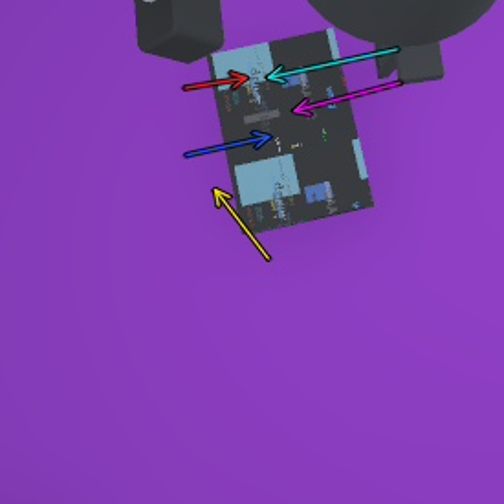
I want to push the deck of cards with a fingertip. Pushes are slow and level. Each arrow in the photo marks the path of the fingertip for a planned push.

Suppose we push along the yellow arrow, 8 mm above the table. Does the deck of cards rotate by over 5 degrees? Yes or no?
Yes
